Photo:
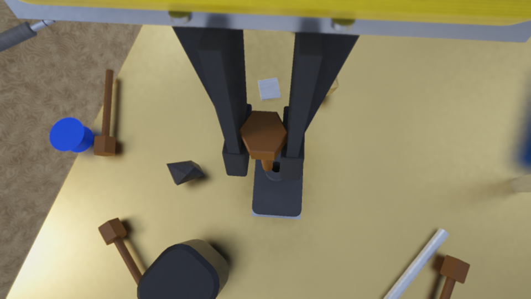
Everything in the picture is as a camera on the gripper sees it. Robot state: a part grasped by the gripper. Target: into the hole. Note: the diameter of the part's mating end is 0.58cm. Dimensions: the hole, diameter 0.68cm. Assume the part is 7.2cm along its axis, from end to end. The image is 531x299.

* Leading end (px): [267, 166]
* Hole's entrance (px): [276, 166]
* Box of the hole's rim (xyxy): [271, 161, 282, 172]
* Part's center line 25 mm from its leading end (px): [266, 158]
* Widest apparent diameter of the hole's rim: 11 px
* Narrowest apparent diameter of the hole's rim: 11 px
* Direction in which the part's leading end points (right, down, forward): [0.03, 0.22, 0.98]
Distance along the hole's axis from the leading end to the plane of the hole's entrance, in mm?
Unclear from nearly end-on: probably 0 to 13 mm. A side view would help.
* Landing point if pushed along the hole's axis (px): [267, 168]
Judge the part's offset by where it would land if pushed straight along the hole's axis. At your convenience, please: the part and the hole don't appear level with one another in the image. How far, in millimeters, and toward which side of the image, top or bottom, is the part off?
Toward the bottom, 1.1 mm
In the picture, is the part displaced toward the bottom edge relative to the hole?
Yes
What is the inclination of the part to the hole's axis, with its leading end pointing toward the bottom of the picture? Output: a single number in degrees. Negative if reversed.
0.0
